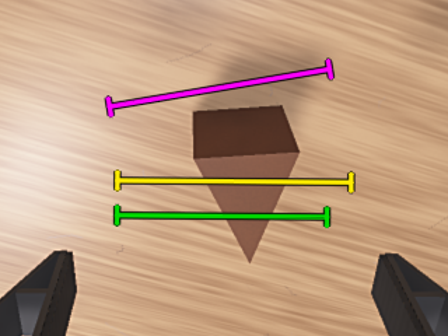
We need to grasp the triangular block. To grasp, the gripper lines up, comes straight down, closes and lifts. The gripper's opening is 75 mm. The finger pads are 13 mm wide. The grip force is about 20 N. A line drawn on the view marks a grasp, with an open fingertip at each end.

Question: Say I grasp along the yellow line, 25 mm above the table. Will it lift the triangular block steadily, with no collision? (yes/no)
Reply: yes
